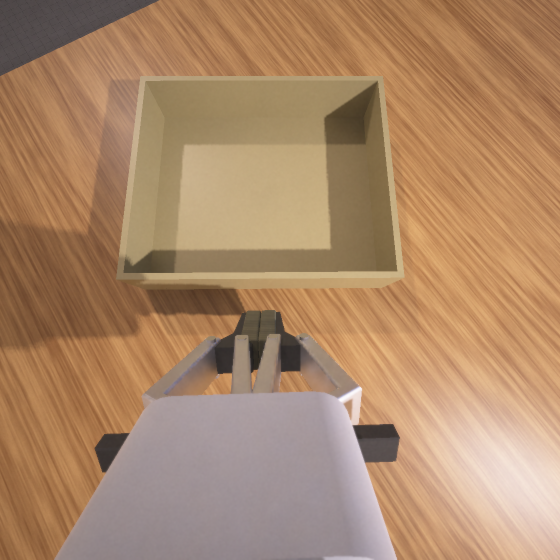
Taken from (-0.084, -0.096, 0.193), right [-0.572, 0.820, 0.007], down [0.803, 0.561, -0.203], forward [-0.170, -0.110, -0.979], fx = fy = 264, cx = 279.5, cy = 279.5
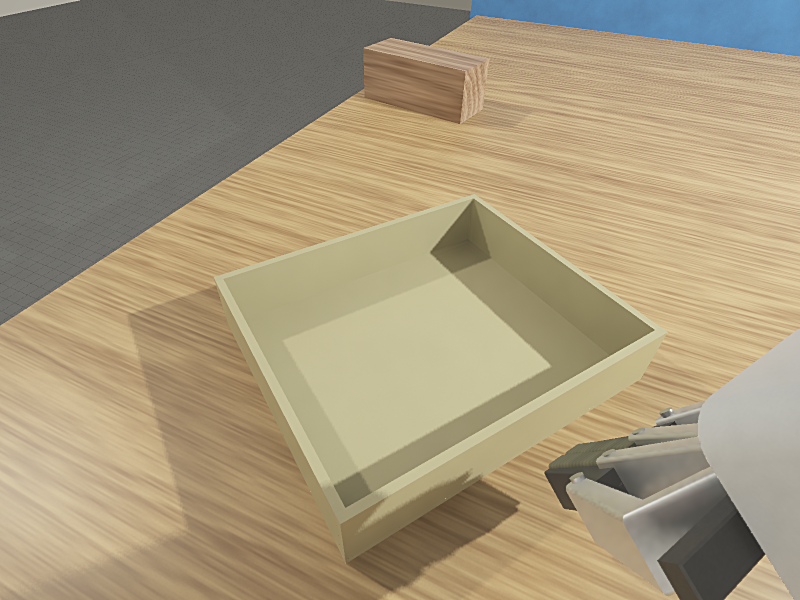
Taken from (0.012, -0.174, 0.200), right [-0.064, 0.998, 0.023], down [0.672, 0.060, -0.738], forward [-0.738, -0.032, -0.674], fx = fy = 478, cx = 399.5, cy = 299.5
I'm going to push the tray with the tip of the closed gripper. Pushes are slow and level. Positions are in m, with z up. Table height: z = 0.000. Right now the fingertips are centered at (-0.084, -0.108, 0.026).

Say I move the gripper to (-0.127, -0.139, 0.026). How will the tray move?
It slides along with almost no turn.
